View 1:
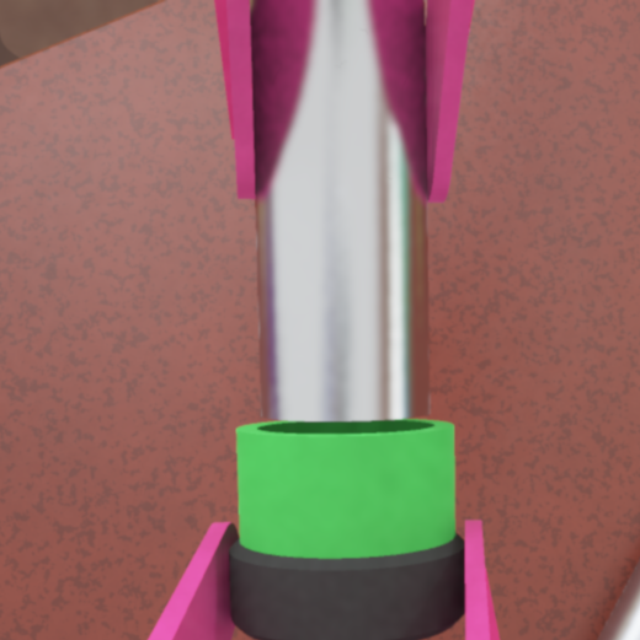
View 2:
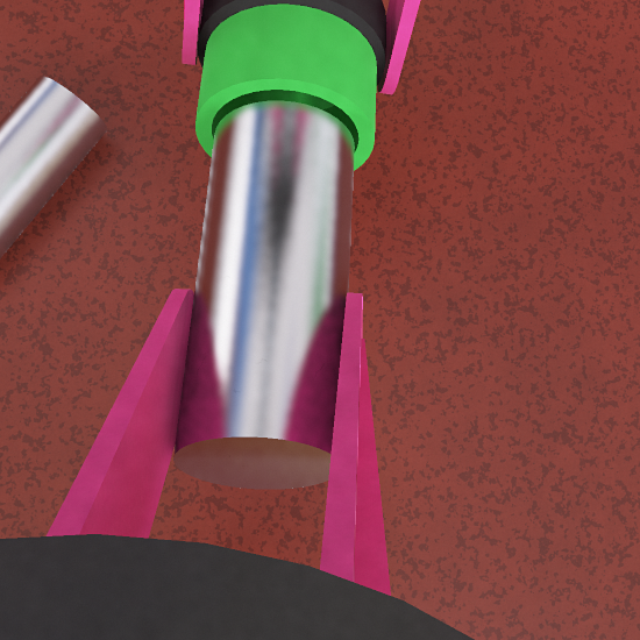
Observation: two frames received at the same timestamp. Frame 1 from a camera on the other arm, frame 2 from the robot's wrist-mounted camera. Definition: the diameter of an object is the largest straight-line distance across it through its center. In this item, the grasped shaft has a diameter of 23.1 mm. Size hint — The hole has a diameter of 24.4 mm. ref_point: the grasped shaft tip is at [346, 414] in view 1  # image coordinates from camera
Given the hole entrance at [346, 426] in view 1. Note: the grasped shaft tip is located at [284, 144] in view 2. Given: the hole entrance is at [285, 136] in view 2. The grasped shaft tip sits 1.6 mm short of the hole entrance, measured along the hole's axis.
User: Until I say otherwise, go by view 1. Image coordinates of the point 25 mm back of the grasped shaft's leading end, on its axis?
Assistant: [342, 230]

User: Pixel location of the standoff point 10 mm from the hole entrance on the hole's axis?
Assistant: [345, 353]

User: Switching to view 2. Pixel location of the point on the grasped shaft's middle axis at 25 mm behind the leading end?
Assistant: [273, 277]

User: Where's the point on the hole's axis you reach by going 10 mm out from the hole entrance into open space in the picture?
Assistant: [281, 186]

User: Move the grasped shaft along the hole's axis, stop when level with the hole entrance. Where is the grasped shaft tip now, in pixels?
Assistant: [285, 136]

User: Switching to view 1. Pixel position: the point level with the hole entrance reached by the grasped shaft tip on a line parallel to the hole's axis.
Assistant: [346, 426]
